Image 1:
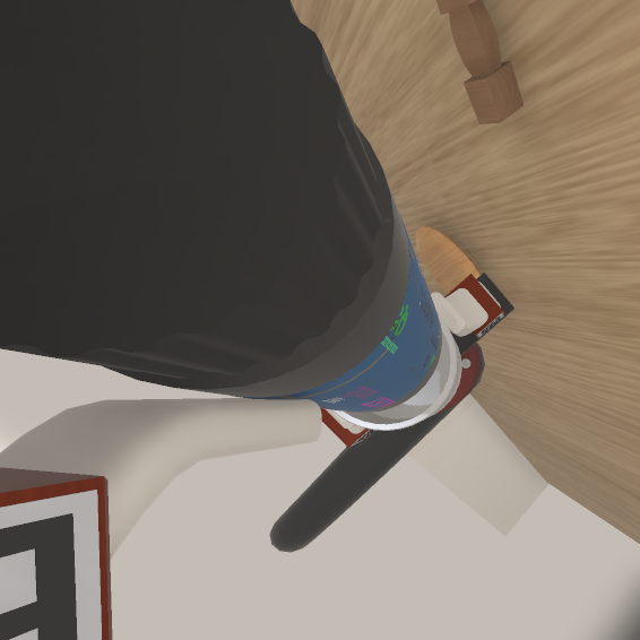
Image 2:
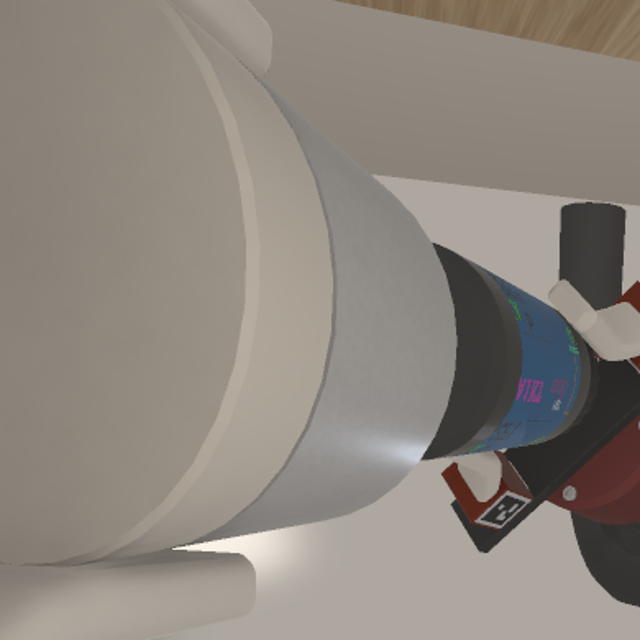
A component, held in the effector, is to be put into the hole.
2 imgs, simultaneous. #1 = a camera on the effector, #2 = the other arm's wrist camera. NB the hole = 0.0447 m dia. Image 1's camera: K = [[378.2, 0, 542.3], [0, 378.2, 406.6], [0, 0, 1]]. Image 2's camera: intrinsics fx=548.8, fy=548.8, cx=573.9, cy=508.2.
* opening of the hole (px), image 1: [384, 359]
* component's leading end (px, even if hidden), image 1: [366, 339]
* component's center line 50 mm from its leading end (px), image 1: [263, 257]
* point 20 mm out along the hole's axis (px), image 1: [366, 354]
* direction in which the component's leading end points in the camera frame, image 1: [-0.16, 0.06, 0.99]
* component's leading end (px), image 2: [401, 352]
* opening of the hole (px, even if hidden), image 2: [293, 346]
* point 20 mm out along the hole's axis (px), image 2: [374, 368]
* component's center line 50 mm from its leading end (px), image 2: [508, 372]
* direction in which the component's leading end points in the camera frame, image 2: [-0.29, 0.16, -0.94]
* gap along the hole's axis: 27 mm
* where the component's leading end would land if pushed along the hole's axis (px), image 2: [300, 317]
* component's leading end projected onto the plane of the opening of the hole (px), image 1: [390, 349]
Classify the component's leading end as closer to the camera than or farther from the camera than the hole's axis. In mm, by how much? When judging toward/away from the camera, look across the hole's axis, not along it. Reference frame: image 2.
0 mm
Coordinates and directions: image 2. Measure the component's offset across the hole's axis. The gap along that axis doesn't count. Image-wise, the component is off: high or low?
High
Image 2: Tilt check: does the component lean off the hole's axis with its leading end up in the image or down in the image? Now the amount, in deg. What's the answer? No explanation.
down, 5.1 deg
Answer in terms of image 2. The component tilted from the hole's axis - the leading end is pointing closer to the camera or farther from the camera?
farther
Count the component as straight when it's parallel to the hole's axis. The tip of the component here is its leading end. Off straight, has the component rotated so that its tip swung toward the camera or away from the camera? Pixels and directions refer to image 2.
Away from the camera
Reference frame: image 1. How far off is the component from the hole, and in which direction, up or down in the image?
4 mm up
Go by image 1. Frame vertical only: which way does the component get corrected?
Toward the bottom
